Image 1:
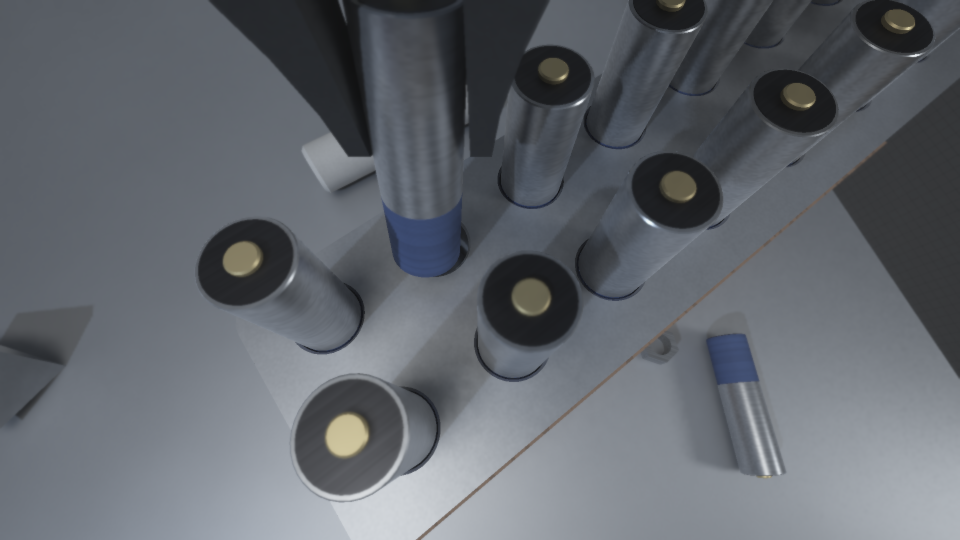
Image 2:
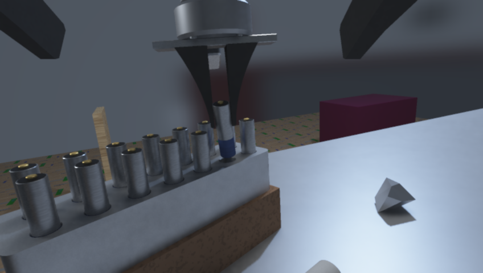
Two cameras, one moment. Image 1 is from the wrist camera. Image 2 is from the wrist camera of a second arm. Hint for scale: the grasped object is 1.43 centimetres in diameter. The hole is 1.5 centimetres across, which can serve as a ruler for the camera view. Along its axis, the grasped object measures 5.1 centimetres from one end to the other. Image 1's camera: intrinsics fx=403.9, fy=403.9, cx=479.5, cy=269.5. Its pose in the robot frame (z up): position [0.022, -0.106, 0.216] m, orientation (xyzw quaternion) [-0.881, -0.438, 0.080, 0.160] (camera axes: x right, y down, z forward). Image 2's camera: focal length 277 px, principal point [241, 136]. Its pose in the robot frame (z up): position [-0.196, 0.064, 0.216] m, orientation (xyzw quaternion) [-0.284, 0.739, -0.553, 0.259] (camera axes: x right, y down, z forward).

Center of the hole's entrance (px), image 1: [435, 243]
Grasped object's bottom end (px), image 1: [426, 250]
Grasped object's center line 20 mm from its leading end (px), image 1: [421, 181]
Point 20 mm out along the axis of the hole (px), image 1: [423, 197]
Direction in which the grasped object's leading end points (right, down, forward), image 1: [-0.06, 0.55, 0.83]
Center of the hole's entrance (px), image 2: [227, 159]
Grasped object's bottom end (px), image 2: [228, 154]
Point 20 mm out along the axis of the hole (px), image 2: [225, 138]
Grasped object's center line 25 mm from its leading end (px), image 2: [224, 129]
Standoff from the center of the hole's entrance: 0.0040 m
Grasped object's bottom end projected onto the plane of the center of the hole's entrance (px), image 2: [228, 158]
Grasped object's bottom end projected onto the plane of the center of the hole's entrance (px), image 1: [428, 257]
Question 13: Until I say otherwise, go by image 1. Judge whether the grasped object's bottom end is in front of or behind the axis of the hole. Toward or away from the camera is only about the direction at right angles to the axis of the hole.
In front
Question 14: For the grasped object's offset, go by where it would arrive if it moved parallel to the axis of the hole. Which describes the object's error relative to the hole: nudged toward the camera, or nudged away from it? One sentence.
It's nudged toward the camera.
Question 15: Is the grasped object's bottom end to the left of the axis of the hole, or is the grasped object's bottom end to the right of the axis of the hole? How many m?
0.0022 m left
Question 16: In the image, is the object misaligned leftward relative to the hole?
Yes
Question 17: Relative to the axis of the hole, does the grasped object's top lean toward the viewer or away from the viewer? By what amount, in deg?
11.2° away
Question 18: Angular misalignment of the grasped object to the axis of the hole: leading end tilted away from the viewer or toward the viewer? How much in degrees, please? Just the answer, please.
11.2° toward
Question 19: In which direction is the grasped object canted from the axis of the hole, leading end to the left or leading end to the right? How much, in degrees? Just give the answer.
7.2° left
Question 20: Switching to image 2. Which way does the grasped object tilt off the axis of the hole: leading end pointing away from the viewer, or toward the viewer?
Away
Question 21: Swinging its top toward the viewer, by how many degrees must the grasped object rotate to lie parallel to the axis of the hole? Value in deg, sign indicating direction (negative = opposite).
-13.0
